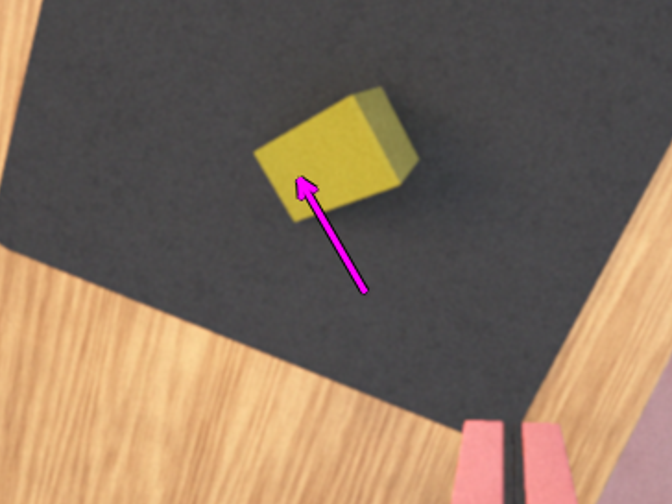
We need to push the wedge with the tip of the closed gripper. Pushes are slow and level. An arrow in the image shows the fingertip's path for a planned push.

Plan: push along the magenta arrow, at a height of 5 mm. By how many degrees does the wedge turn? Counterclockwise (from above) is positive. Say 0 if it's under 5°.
-42
